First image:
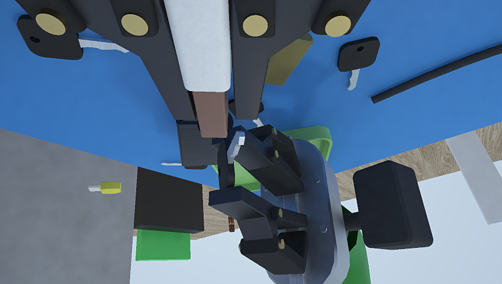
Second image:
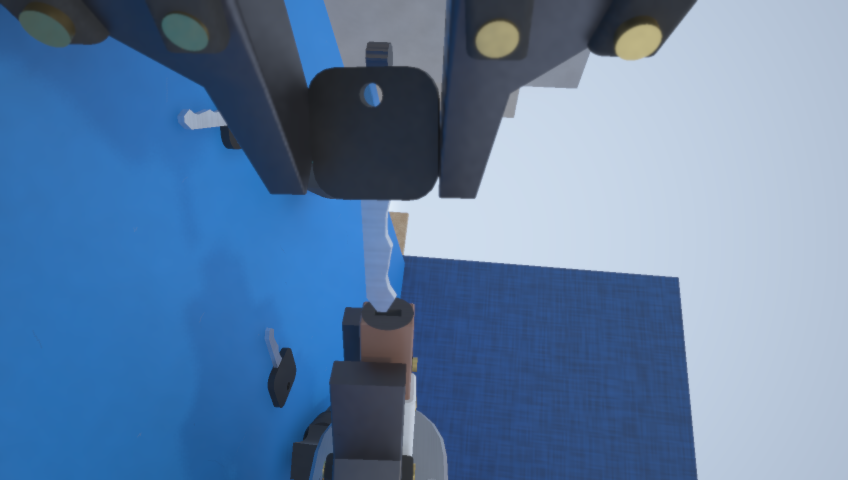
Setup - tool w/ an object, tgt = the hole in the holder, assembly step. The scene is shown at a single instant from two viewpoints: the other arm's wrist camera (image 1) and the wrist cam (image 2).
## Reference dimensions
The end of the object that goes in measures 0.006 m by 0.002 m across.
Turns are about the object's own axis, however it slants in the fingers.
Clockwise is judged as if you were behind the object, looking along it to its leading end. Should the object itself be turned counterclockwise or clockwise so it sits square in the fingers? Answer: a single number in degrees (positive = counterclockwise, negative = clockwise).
7

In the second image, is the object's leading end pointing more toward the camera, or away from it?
Away
